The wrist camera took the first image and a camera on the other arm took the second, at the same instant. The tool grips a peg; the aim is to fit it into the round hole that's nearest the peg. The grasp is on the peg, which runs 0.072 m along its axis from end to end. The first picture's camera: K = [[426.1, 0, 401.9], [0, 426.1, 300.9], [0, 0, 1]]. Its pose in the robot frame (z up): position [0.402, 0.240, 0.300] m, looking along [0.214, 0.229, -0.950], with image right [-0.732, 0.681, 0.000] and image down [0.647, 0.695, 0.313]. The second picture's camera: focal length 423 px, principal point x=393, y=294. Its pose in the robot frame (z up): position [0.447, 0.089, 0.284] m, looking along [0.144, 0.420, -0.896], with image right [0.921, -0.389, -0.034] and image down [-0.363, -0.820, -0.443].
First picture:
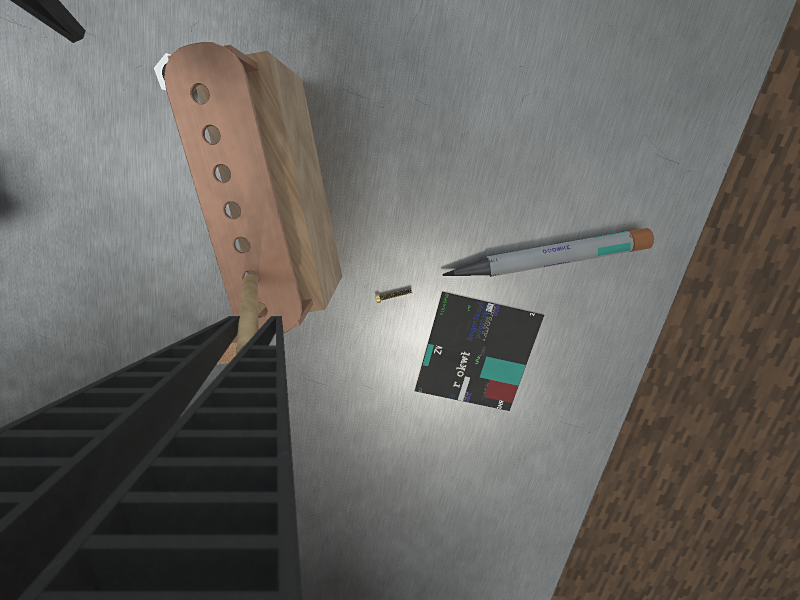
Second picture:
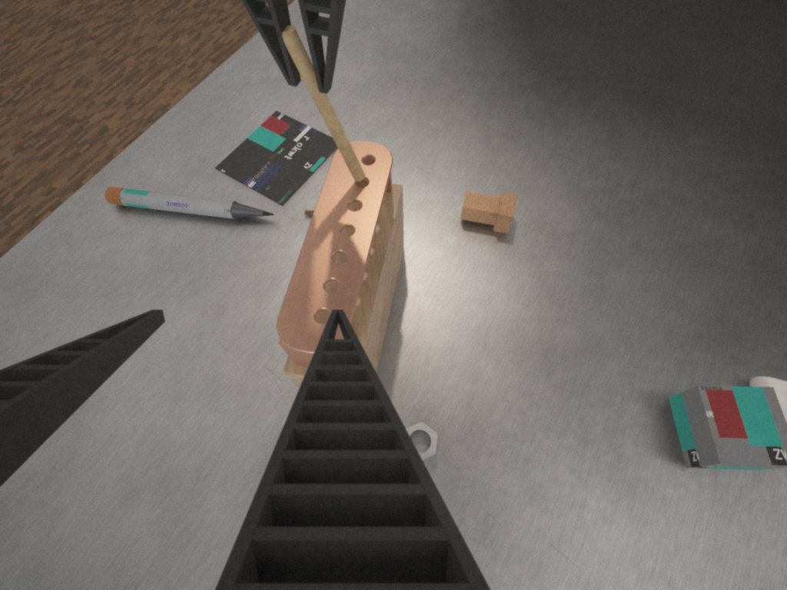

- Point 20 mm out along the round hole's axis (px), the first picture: x=233, y=291
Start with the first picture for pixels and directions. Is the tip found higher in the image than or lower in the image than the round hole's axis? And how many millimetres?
0.0 mm
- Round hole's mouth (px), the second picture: x=362, y=181
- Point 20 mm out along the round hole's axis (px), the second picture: x=357, y=152
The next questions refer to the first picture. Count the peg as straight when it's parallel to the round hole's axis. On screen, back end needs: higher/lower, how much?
Higher, 2°
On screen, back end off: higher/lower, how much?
Lower, 2°
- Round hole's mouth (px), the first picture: x=250, y=278
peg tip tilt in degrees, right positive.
-18
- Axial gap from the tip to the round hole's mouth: 2.4 mm
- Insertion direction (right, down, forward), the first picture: [0.00, -0.31, 0.95]
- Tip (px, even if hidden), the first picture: x=250, y=280
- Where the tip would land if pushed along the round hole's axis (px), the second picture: x=360, y=181
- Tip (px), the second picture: x=360, y=178
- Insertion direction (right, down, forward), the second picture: [0.03, 0.44, 0.90]
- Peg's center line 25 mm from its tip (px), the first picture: x=249, y=298
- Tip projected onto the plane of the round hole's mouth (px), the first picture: x=252, y=278
